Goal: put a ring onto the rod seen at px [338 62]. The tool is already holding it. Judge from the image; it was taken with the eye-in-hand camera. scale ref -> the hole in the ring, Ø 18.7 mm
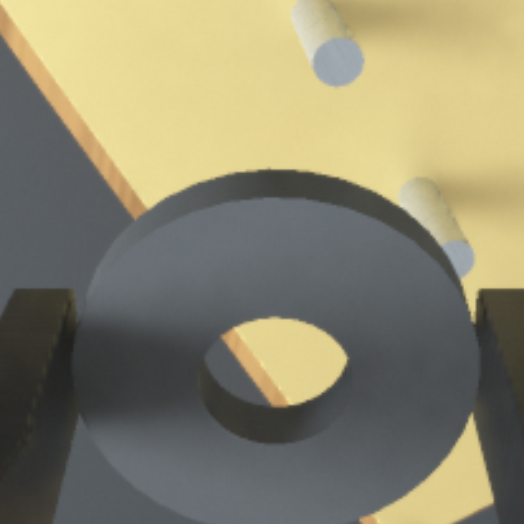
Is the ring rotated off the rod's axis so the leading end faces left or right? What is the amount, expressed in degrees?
6 degrees right

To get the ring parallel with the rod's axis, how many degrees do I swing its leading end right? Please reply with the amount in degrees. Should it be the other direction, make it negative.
-6

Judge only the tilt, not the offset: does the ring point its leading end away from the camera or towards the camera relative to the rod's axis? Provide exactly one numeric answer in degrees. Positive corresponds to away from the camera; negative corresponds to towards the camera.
3

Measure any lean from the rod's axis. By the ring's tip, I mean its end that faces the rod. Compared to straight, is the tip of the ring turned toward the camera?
No

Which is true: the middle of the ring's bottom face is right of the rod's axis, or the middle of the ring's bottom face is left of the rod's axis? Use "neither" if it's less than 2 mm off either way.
Left

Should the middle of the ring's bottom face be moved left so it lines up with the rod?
No

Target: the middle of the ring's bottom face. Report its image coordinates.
(275, 347)

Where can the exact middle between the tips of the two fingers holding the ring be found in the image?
(275, 344)

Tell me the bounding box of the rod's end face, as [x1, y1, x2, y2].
[312, 37, 363, 86]

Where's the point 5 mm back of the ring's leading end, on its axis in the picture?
(275, 369)

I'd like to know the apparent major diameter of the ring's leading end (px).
387

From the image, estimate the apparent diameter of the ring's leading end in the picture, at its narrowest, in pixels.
324

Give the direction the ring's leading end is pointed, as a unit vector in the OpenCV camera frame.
[0.00, -0.47, 0.88]

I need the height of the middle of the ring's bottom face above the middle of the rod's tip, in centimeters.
8.70

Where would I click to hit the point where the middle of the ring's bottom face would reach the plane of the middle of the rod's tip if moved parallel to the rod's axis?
(225, 101)

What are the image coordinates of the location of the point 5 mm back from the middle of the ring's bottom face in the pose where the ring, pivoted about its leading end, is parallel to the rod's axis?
(280, 369)

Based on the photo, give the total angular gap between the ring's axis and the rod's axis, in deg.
7

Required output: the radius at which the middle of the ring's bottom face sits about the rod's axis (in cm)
2.36
